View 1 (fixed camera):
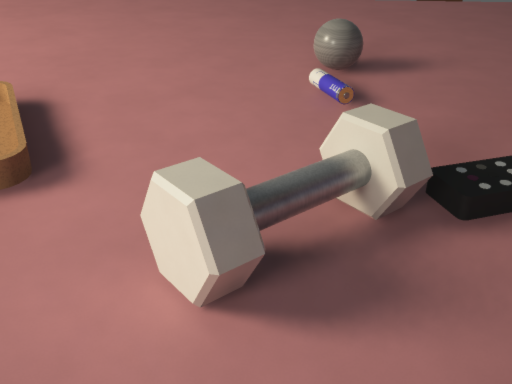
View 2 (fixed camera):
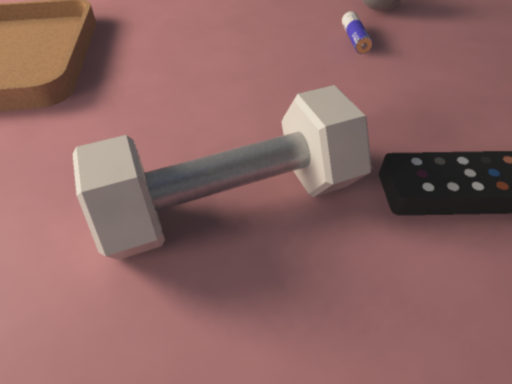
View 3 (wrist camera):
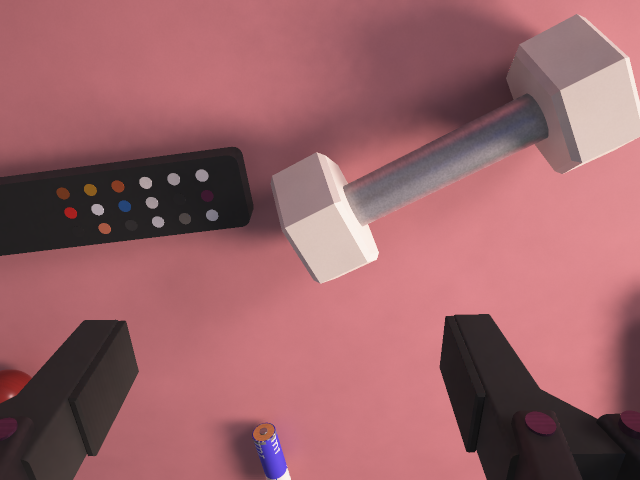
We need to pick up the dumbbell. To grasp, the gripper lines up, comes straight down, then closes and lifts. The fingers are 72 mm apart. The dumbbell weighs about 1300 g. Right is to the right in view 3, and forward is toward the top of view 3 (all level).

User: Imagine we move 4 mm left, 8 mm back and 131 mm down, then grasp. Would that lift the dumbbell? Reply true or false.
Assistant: false

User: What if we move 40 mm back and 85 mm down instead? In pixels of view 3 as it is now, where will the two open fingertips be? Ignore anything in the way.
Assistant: (220, 292) and (386, 289)

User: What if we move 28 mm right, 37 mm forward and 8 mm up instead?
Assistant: (232, 217) and (628, 210)
